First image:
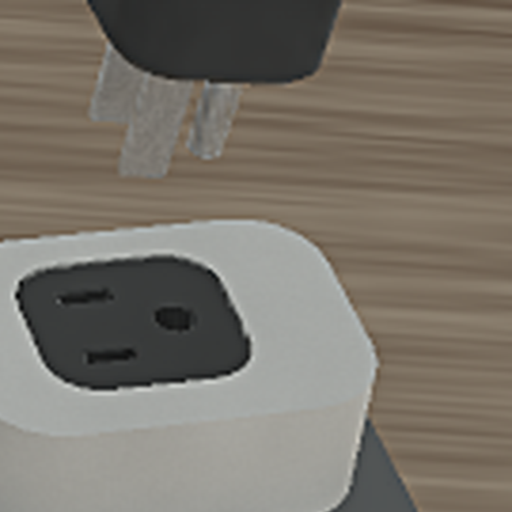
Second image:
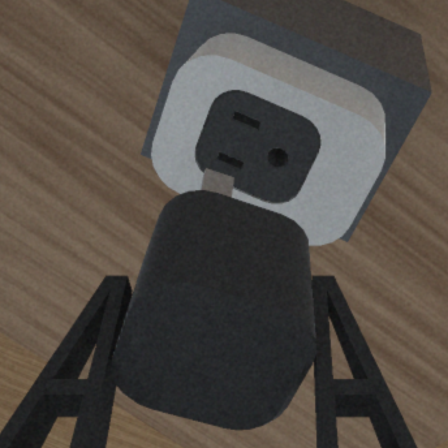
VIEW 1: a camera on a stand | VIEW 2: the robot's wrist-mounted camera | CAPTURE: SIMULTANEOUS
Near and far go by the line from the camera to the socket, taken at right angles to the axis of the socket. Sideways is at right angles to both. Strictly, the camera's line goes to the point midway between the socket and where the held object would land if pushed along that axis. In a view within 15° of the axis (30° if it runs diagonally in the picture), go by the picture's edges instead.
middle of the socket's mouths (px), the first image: (133, 320)
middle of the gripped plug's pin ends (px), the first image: (161, 149)
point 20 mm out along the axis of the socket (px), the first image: (152, 200)
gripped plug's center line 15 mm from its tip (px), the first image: (192, 48)
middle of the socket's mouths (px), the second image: (256, 149)
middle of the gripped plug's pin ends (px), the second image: (232, 206)
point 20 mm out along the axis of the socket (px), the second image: (240, 186)
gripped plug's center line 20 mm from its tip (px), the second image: (224, 262)
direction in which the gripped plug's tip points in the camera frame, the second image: [0.00, -0.48, 0.88]
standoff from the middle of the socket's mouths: 28.4 mm
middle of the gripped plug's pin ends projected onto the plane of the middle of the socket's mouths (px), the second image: (256, 150)
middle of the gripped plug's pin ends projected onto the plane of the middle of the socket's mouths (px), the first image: (134, 322)
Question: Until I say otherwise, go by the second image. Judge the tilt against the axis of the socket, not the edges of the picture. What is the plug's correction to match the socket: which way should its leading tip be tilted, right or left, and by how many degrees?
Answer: Right, 9 degrees
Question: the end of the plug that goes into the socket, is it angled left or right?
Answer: left
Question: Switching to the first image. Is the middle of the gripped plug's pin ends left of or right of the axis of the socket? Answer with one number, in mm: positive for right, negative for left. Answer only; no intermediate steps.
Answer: +0.1
